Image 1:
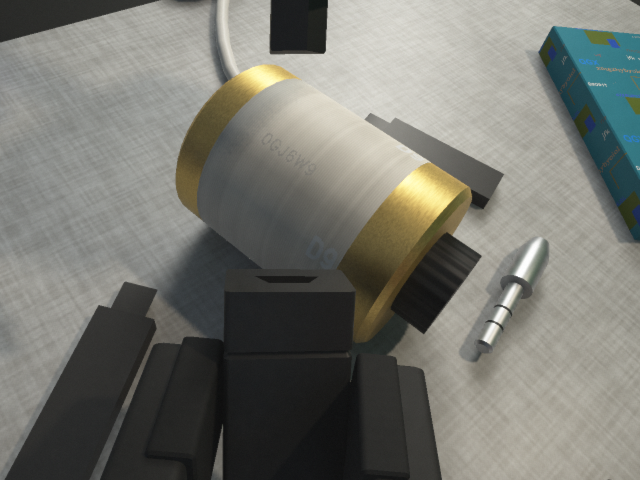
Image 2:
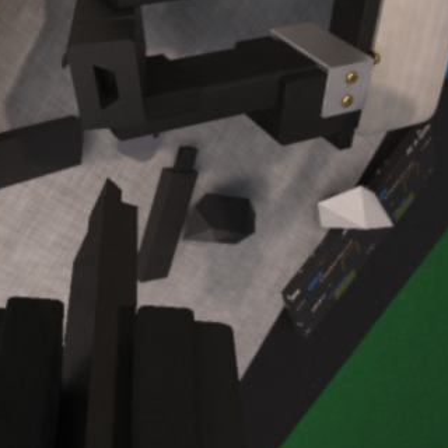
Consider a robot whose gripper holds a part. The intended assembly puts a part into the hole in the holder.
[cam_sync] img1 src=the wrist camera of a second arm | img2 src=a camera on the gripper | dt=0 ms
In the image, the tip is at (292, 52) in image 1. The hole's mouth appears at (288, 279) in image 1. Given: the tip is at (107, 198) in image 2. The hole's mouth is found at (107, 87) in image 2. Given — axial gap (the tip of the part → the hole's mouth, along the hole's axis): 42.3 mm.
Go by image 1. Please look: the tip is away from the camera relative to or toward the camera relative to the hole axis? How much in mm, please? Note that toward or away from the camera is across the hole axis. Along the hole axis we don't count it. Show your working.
Image 1: tip at (292, 52), hole at (288, 279)
Image 2: tip at (107, 198), hole at (107, 87)
Let g be the gap along the axis, d the offset away from image 1's camera, and s the offset to the right in image 1
s ≈ -0.6 mm
In image 1 it looks 40.1 mm out along the axis: 0.96 g + 0.27 d = 40.1
In image 2 it looks 2.2 mm across the axis (right is positive): -0.99 d - 0.14 s = 2.2
Solving: g = 42.4 mm, d = -2.1 mm
=> 2.1 mm toward

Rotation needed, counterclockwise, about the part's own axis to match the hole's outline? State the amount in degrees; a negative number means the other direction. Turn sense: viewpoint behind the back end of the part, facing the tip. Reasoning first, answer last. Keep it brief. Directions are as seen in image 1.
Across its tip, its midline runs from (267, 52) to (319, 52)
Matched to the hole, that would run from (264, 50) to (320, 54)
So it's rolled about 29° clockwise
=> 29

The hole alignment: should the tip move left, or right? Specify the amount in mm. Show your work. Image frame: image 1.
Tip at (292, 52), hole at (288, 279)
Gap along the axis ≈ 42.3 mm
Pushed straight in, it lands at (285, 282)
Its miss has a component of 2.9 px left
Scale that way ≈ 5.13 px/mm
Offset = 2.9 / 5.13 = 0.6 mm
=> 0.6 mm right
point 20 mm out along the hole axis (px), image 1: (291, 177)
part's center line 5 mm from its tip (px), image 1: (293, 22)
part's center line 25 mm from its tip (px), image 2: (100, 292)
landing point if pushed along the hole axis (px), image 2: (115, 88)
